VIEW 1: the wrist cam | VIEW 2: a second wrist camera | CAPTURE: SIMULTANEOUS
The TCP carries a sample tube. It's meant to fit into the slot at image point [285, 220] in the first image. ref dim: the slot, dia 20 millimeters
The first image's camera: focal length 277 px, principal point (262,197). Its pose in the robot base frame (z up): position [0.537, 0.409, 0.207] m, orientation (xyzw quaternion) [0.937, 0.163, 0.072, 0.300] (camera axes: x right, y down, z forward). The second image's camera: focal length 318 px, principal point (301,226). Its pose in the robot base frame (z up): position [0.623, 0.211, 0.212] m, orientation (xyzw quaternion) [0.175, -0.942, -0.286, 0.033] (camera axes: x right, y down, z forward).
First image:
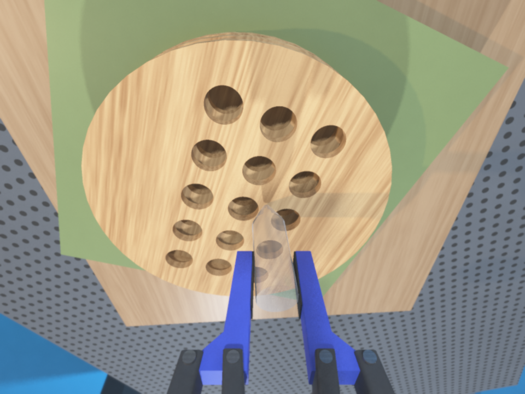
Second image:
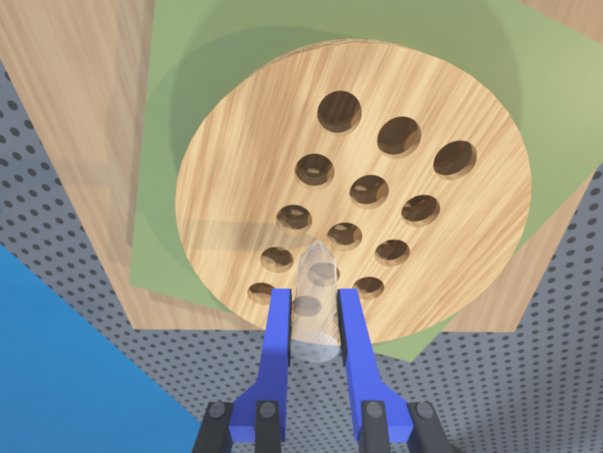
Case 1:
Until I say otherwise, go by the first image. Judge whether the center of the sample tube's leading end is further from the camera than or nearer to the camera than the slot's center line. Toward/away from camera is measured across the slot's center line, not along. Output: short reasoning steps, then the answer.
The first image: leading end at (266,207), slot at (285,220)
The second image: leading end at (317,243), slot at (293,220)
Let g be the gap along the axis, d the offset away from the first image's camera, and s the offset to the right in the first image
s ≈ -11.7 mm
In the first image it looks -9.7 mm out along the axis: 0.66 g + 0.75 d + 0.04 s = -9.7
In the second image it looks 11.2 mm out along the axis: 0.54 g - 0.82 d + 0.19 s = 11.2
Solving: g = 2.6 mm, d = -14.6 mm
Answer: Nearer
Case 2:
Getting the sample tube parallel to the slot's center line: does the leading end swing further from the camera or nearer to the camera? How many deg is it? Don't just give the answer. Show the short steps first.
Leading end at (266,207)
50 mm back along its center line: (273,269)
If it were straight, that would be at (271,270)
The difference has a component of 0.9 px nearer to the camera
At about 1.34 px/mm, that's 0.9 / 1.34 = 0.7 mm
Its back end leans asin(0.7 / 50) = 1° that way, so its leading end points further from the camera
Answer: 1 degree nearer
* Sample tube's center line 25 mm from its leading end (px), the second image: (316,273)
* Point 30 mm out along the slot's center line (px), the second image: (290,254)
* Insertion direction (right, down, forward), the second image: [0.04, -0.55, 0.83]
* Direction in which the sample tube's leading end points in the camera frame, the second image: [0.06, -0.56, 0.82]
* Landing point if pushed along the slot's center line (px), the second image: (317,240)
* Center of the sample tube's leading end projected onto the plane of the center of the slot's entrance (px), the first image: (266,205)
